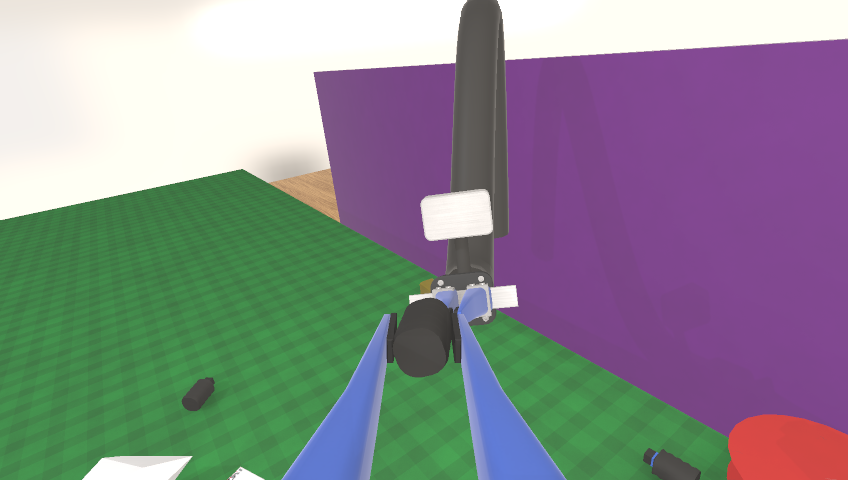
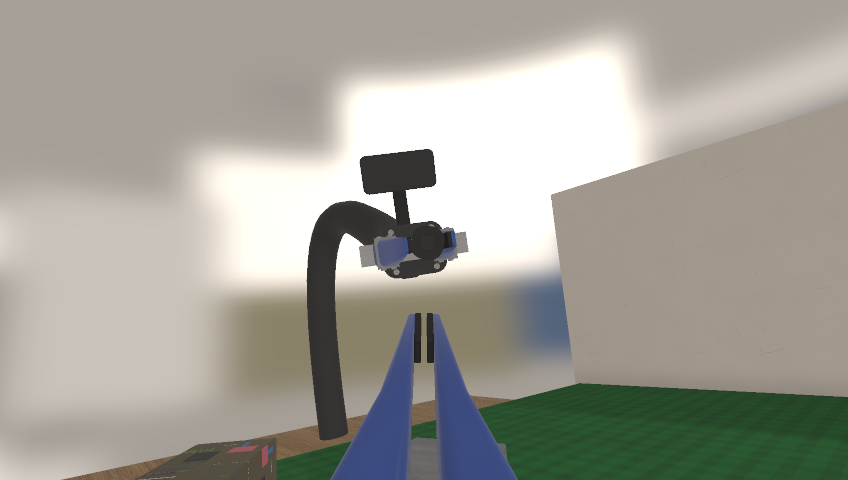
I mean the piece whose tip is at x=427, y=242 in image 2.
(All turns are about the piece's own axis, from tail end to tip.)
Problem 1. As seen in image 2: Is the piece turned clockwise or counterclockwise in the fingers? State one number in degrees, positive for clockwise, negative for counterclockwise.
19
